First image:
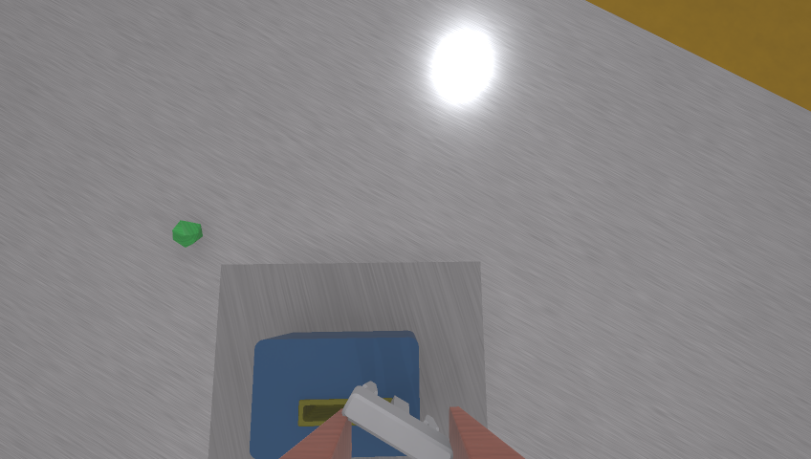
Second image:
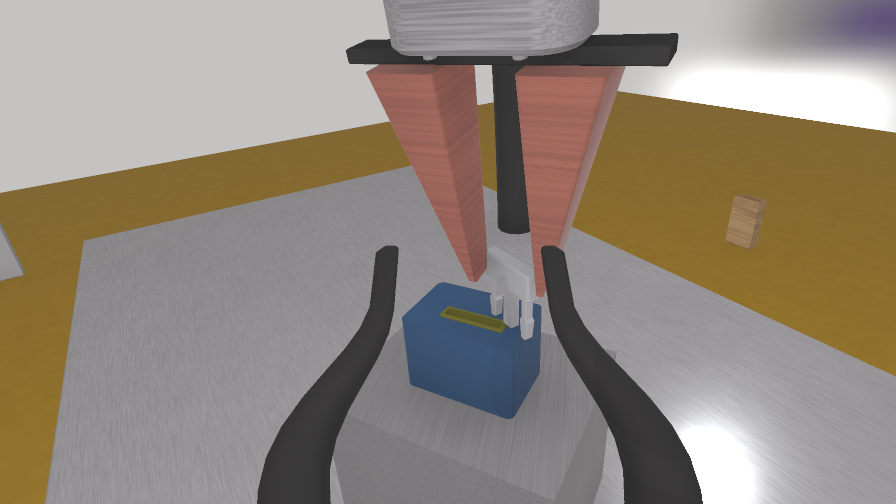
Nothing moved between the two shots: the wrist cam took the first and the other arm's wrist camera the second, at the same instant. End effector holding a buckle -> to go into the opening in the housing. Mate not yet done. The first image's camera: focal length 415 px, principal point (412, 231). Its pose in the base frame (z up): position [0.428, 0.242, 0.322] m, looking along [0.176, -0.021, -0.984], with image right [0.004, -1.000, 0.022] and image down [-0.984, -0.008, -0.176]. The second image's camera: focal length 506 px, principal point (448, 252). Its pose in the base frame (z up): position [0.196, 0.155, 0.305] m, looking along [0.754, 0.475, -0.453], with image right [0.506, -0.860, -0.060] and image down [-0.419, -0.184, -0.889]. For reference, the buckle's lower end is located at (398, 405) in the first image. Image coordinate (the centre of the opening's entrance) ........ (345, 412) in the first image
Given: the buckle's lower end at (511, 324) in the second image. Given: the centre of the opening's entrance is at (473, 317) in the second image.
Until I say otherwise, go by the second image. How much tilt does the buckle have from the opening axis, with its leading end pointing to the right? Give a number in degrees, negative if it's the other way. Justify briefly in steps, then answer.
Leading end at (511, 324)
30 mm back along its center line: (511, 273)
If it were straight, that would be at (511, 273)
The difference has a component of 0.0 px to the right
At about 2.1 px/mm, that's 0.0 / 2.1 = 0.0 mm
Its back end leans asin(0.0 / 30) = 0° that way
Answer: 0
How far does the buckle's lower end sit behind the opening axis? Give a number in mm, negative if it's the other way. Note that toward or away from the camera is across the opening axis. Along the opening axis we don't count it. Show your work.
The second image: leading end at (511, 324), opening at (473, 317)
The first image: leading end at (398, 405), opening at (345, 412)
Let g be the gap along the axis, d the offset away from the second image's camera, and s the offset to the right in the second image
s ≈ 19.2 mm
In the second image it looks -4.1 mm out along the axis: 0.82 g + 0.57 d - 0.02 s = -4.1
In the first image it looks 16.5 mm across the axis (right is positive): -0.82 d + 0.58 s = 16.5
Solving: g = 0.0 mm, d = -6.5 mm
Answer: -6.5
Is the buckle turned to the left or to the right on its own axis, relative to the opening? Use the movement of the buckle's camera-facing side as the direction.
Left
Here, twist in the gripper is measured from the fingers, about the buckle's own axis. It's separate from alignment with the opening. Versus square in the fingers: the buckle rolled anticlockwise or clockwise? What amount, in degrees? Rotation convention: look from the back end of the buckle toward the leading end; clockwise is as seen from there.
30° clockwise
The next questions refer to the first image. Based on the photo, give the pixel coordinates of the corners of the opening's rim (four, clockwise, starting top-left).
(303, 405), (388, 403), (388, 419), (302, 421)
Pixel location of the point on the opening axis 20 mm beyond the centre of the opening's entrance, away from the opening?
(337, 427)
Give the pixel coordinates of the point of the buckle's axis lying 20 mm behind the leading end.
(398, 419)
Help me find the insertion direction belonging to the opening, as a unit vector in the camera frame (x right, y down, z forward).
[-0.02, 0.18, 0.98]
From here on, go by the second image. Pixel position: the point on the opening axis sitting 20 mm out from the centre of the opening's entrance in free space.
(472, 284)
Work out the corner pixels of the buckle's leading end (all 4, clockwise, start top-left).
(491, 313), (498, 310), (532, 336), (524, 340)
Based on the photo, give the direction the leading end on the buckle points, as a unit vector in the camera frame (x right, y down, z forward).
[0.06, 0.89, 0.45]
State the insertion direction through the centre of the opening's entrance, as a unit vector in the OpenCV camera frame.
[0.06, 0.89, 0.45]
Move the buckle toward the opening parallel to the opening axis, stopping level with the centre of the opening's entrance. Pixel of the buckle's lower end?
(511, 324)
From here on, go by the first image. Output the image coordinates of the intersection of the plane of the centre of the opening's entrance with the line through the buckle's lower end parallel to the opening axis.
(398, 404)
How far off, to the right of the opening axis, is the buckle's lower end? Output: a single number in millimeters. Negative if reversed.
+20.1
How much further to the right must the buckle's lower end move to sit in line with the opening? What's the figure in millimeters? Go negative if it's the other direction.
-20.1
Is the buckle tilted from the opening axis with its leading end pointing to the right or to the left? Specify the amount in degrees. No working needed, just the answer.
0°
